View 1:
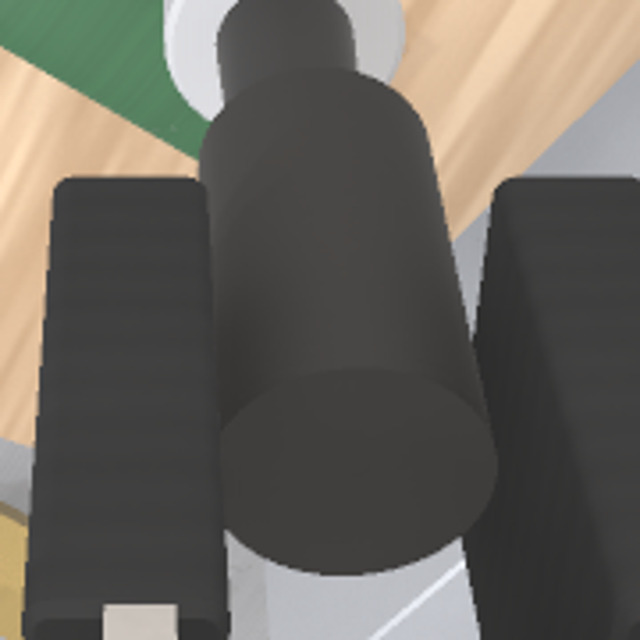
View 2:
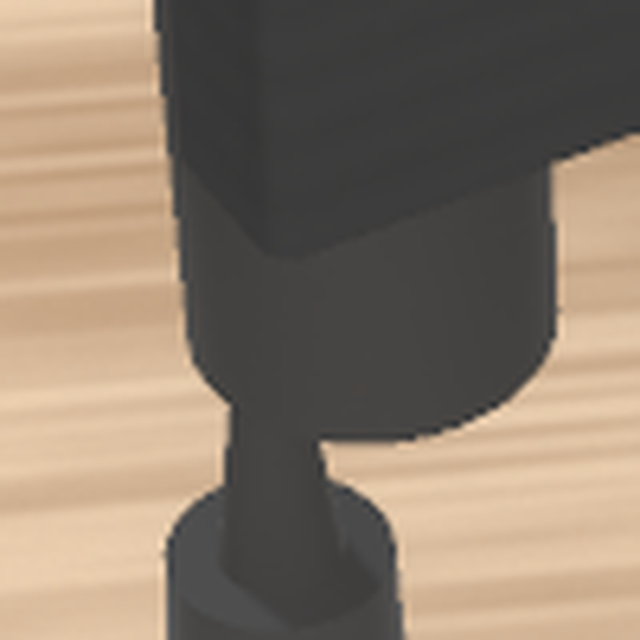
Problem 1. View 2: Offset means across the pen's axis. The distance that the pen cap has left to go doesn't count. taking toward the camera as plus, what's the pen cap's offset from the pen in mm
-1.9 mm
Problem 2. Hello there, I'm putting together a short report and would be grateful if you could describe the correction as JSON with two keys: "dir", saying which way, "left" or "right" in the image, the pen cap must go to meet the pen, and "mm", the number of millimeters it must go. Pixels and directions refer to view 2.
{"dir": "left", "mm": 4.3}
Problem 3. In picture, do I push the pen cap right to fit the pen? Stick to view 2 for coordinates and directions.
No
